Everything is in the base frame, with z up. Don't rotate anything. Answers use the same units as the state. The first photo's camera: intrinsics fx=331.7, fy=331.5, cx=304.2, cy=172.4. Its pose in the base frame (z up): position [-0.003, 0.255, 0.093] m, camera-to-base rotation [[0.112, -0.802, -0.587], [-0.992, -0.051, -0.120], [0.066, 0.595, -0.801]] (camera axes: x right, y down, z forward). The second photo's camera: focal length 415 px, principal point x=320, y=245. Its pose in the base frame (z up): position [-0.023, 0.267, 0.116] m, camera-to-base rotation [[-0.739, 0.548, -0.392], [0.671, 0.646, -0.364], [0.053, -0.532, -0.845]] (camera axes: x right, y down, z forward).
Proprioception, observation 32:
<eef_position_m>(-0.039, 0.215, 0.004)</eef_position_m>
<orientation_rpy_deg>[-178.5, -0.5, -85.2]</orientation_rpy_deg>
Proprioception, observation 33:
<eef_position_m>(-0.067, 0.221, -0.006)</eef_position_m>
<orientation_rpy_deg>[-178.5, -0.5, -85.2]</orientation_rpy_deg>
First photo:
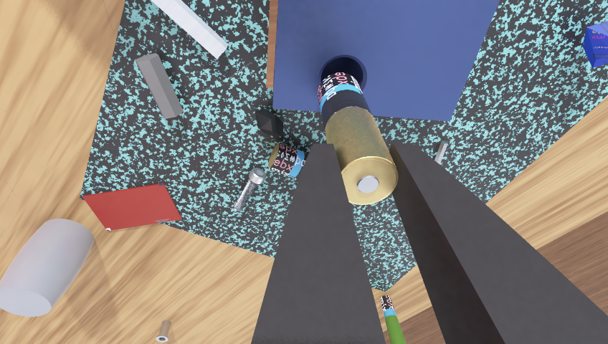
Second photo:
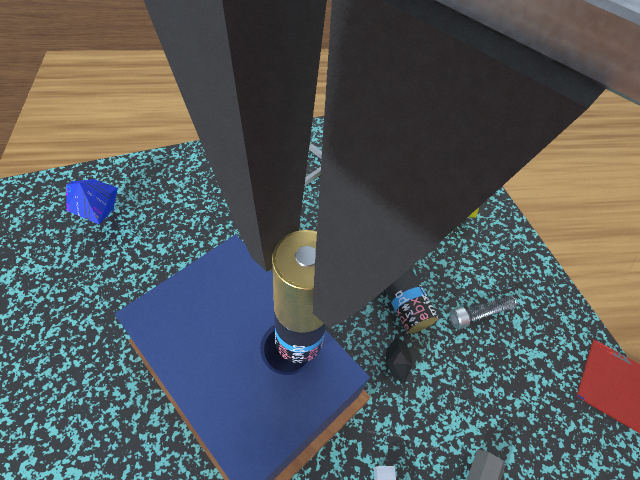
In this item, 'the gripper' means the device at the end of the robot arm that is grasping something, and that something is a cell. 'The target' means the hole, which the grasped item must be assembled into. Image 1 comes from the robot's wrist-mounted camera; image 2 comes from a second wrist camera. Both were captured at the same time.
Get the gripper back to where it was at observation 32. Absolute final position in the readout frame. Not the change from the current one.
(-0.039, 0.215, 0.004)

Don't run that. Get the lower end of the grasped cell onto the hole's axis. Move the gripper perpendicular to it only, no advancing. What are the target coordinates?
(-0.062, 0.219, -0.006)
